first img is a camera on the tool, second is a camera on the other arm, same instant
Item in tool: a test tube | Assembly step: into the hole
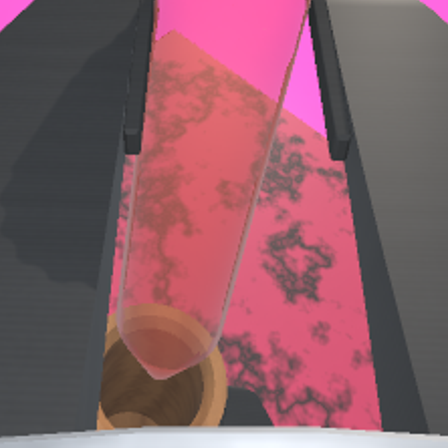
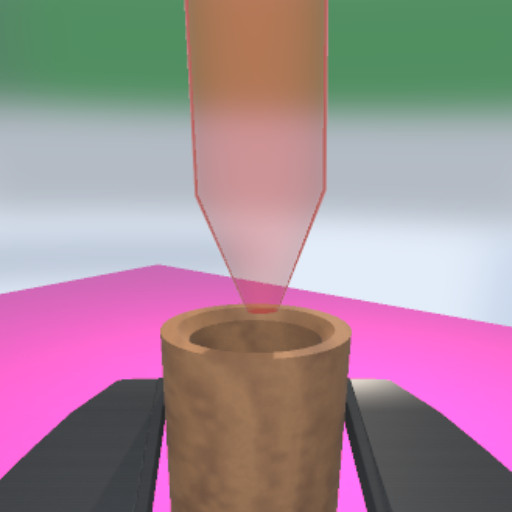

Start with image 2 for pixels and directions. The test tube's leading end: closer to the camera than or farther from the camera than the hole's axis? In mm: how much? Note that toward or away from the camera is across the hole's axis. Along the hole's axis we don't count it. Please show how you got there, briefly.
Image 2: tip at (262, 311), hole at (255, 326)
Image 1: tip at (159, 367), hole at (151, 378)
Let g be the gap along the axis, d the offset away from image 2's camera, and s the offset to the right in image 2
s ≈ 1.2 mm
In image 2 it looks 2.7 mm out along the axis: 0.96 g + 0.28 d = 2.7
In image 1 it looks 2.4 mm out along the axis: 0.38 g + 0.91 d + 0.16 s = 2.4
Solving: g = 2.4 mm, d = 1.4 mm
=> 1.4 mm farther

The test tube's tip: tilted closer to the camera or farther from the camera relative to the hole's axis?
closer

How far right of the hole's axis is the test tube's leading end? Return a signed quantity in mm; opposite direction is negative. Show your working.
Tip at (262, 311), hole at (255, 326)
Gap along the axis ≈ 2.3 mm
Pushed straight in, it lands at (262, 324)
Its miss has a component of 7.1 px right
Scale that way ≈ 5.89 px/mm
Offset = 7.1 / 5.89 = 1.2 mm
=> +1.2

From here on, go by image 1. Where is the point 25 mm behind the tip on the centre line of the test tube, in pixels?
(173, 296)

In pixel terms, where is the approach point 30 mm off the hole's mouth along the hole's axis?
(172, 310)

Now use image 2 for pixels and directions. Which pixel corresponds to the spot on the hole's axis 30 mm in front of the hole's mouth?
(257, 130)

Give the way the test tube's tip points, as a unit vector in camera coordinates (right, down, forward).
[0.04, 0.96, 0.28]

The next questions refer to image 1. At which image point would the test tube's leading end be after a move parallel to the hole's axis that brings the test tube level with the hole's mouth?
(158, 372)

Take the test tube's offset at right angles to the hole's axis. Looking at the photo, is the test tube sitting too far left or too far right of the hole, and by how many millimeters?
Too far right, 0.9 mm
